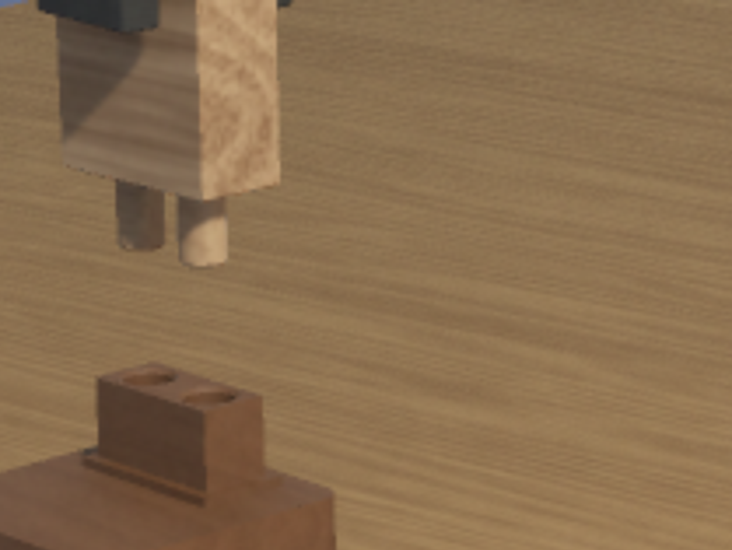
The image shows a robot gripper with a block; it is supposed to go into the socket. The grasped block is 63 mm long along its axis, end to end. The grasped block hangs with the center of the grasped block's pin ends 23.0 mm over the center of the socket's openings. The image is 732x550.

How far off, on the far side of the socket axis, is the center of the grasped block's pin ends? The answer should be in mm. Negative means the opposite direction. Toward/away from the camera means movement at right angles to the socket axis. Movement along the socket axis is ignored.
-0.2
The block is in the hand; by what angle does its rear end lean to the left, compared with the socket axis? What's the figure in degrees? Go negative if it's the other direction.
0
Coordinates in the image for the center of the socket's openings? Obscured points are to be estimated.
[178, 386]
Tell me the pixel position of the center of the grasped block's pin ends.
[172, 254]
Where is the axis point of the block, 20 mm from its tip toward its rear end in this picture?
[168, 136]
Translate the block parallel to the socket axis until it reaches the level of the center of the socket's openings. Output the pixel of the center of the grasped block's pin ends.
[177, 386]
